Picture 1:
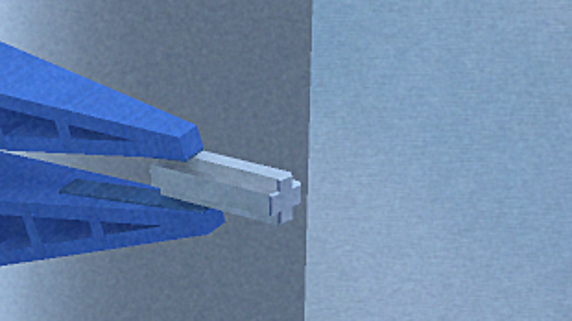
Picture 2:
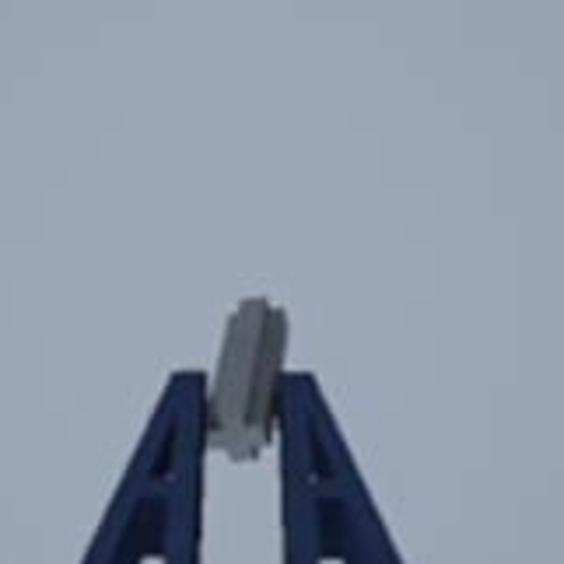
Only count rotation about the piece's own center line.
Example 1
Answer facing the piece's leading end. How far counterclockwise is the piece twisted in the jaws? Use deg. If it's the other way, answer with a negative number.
-12.6
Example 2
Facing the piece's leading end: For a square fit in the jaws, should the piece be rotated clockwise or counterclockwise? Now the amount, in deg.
12.6° counterclockwise
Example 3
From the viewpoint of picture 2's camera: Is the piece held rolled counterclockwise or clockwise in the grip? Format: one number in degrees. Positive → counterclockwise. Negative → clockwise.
12.6
